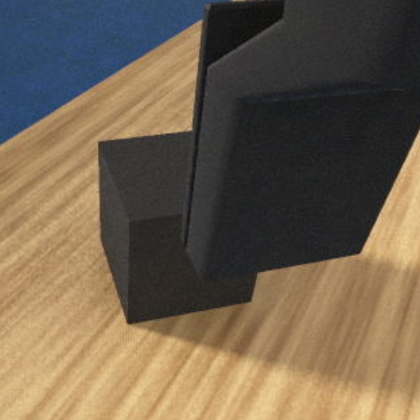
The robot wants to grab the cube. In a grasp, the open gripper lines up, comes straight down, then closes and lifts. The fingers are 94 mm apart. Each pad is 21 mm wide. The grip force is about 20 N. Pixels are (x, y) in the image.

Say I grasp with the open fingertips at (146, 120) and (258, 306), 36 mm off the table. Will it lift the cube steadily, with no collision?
Yes
